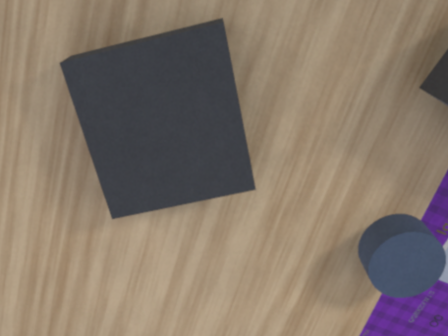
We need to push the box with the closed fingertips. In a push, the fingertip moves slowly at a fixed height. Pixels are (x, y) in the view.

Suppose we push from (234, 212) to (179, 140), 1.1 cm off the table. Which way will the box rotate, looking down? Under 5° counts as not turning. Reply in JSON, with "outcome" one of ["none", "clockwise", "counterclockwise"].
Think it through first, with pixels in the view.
In the view, it goes mostly up.
The center of mass is at (164, 123).
The push's line passes through the center of mass.
Pushing up, through the center of mass, slides it with almost no turn.
Answer: {"outcome": "none"}
